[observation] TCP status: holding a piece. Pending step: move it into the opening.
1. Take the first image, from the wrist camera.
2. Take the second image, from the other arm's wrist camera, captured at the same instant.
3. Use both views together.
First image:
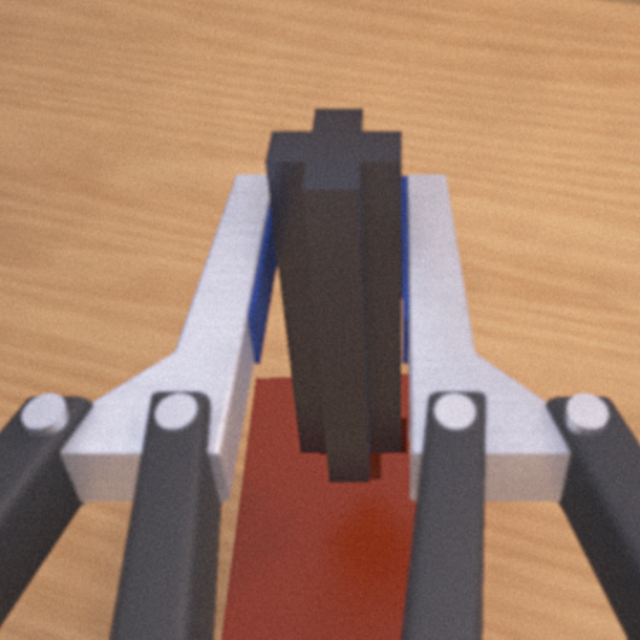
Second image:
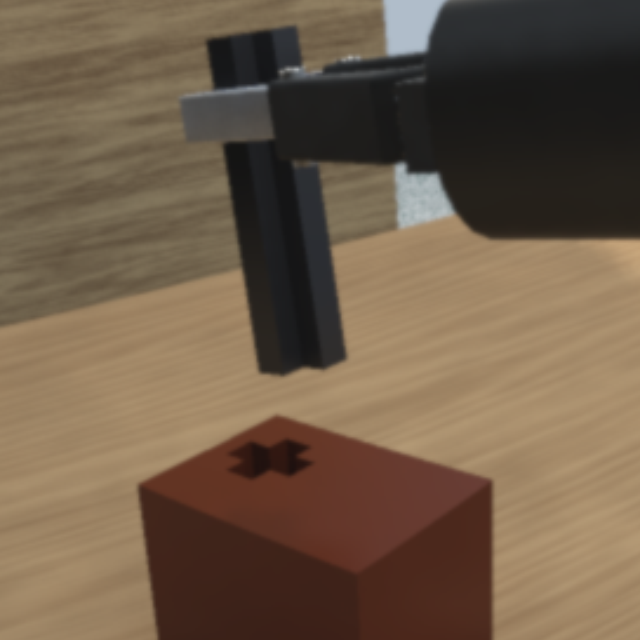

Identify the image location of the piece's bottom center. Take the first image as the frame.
[351, 435]

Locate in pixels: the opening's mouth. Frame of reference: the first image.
[363, 436]

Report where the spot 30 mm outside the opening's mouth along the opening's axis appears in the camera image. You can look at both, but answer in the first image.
[354, 371]

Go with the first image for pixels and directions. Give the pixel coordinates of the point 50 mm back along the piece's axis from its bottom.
[341, 258]

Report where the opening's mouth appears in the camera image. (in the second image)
[269, 458]

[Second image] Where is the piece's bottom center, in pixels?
[302, 361]

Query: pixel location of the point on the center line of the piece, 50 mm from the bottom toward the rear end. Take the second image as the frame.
[268, 139]

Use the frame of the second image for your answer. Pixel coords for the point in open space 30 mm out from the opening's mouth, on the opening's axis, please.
[259, 341]

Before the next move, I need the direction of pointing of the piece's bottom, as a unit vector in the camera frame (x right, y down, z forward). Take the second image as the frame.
[0.16, 0.99, 0.06]

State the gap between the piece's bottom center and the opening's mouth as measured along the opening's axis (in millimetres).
28.1 mm

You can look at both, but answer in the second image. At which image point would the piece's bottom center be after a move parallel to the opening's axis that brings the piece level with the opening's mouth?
[310, 473]

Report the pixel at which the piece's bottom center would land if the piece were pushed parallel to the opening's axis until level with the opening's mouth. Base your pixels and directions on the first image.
[361, 493]

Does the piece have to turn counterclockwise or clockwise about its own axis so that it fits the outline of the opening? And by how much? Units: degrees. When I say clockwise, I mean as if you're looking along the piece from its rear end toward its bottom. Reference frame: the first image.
Counterclockwise, 0.4°

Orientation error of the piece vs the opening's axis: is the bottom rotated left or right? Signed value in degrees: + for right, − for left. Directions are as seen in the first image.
-3.4

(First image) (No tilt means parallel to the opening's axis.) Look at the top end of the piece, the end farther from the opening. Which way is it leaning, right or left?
Right

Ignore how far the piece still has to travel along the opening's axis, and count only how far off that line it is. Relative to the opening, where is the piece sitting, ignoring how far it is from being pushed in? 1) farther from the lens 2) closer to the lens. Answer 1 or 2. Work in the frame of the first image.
2

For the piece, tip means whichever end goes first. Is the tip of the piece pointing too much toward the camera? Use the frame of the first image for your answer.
Yes

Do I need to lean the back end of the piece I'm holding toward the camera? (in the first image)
Yes.
